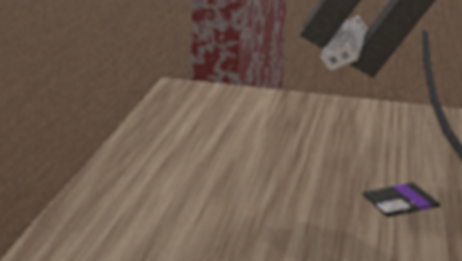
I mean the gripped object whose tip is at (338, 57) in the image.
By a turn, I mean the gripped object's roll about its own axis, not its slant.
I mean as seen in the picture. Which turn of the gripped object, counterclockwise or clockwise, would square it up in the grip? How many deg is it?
25° counterclockwise
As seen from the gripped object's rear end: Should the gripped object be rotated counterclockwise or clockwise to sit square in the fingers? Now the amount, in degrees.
25° clockwise
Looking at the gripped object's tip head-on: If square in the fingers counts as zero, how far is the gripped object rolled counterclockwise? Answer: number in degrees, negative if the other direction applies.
-25
